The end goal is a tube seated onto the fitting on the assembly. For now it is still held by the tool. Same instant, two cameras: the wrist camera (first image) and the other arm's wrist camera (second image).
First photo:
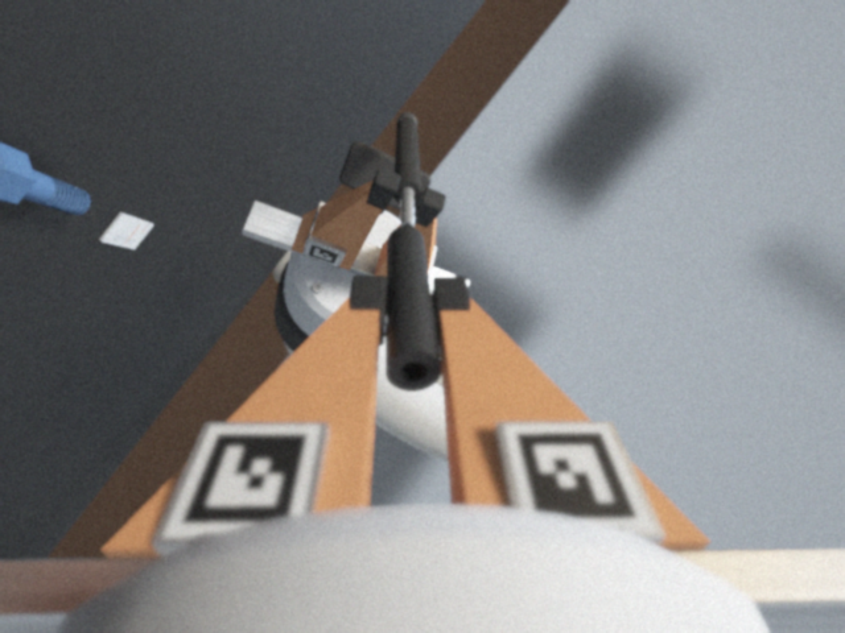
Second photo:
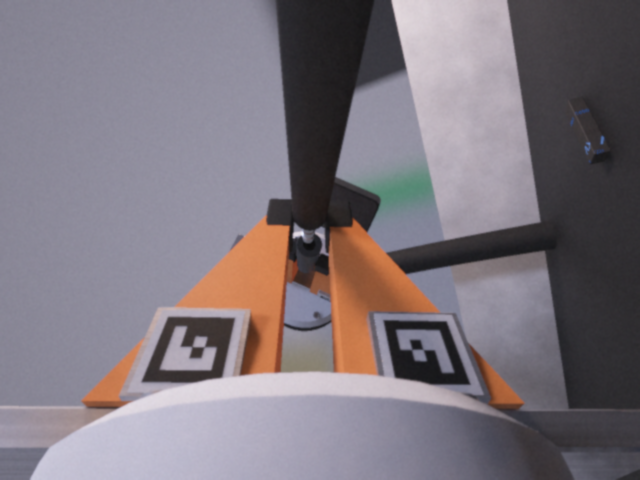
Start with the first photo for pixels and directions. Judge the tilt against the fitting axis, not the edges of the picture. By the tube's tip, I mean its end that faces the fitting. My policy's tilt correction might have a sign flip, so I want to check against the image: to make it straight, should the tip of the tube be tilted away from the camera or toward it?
The tip should be tilted toward the camera.
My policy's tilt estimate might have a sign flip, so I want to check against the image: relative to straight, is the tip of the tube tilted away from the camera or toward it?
The tip is tilted away from the camera.
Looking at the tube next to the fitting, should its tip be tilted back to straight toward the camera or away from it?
Its tip should be tilted back toward the camera.
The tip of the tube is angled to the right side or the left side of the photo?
It is angled to the left side.
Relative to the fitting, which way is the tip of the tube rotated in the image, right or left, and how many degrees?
Left, 2 degrees
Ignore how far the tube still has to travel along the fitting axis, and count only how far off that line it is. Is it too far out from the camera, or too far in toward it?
Too far in toward the camera, 0.6 mm.
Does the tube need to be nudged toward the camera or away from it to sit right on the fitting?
Away from it
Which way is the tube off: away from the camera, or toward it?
toward
